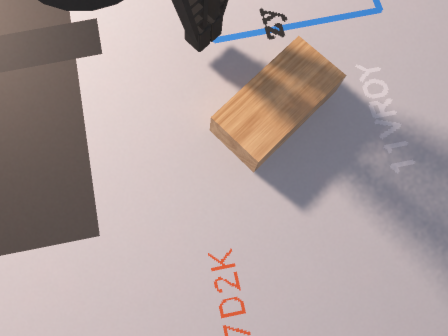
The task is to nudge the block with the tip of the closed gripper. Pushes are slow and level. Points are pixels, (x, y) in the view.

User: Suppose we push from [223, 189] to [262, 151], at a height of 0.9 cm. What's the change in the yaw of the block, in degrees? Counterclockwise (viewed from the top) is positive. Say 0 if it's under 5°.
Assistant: 7
